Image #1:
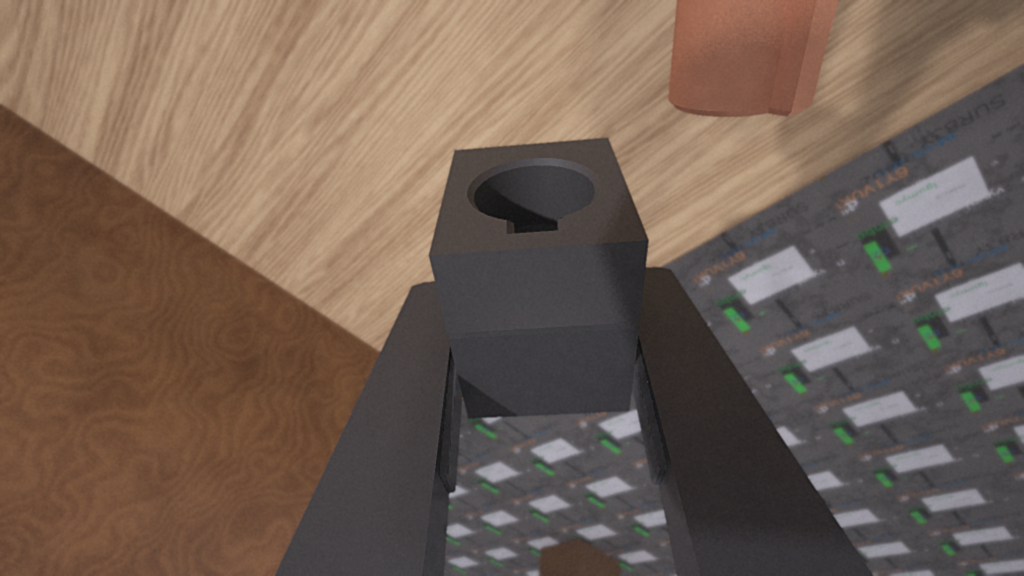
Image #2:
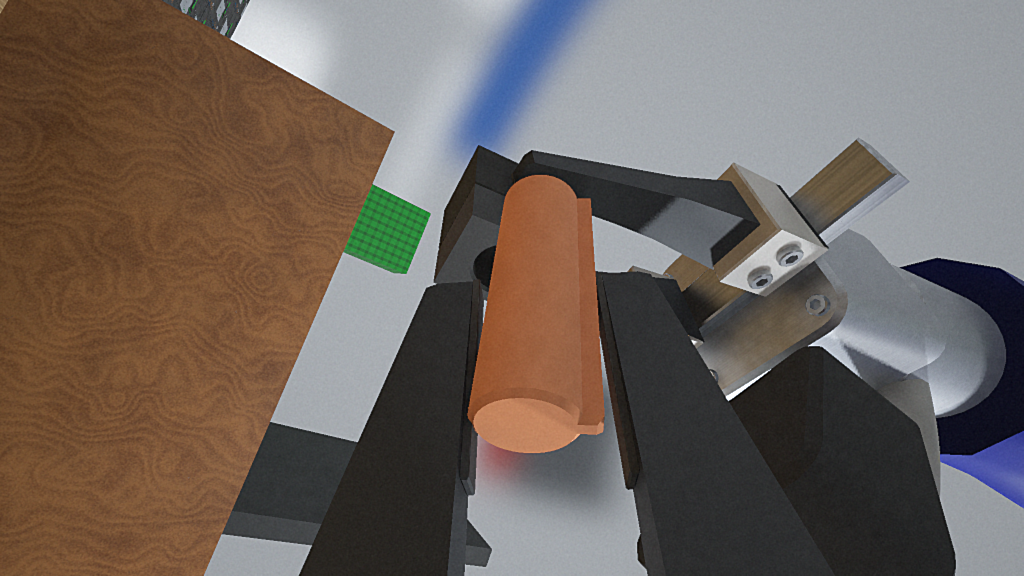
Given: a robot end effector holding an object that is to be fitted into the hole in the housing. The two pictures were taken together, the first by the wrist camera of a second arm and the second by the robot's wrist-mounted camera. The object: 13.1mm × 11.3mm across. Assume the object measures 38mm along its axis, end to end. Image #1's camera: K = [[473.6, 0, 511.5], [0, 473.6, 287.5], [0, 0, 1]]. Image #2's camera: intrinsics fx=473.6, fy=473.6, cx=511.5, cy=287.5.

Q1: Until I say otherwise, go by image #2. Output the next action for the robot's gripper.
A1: Tilt the object's back end 5 degrees to the right and 3 degrees away from the viewer, pivoting on its tip. Roll it 32 degrees clockwise, as seen from its back end. Move the object 6 mm to the left and 19 mm away from the viewer. Then push it straight in.
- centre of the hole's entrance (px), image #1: (533, 186)
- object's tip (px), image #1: (726, 104)
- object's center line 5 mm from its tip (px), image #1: (735, 47)
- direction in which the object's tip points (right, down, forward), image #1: [0.09, 0.83, 0.55]
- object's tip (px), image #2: (540, 205)
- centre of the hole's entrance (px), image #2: (505, 271)
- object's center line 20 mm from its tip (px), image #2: (534, 296)
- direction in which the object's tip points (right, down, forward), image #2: [0.08, -0.69, 0.72]
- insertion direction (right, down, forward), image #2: [-0.01, -0.72, 0.69]
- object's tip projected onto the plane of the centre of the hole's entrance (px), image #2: (539, 185)
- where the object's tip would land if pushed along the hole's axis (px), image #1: (717, 154)

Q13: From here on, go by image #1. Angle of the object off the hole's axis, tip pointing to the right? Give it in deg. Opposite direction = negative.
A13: 1
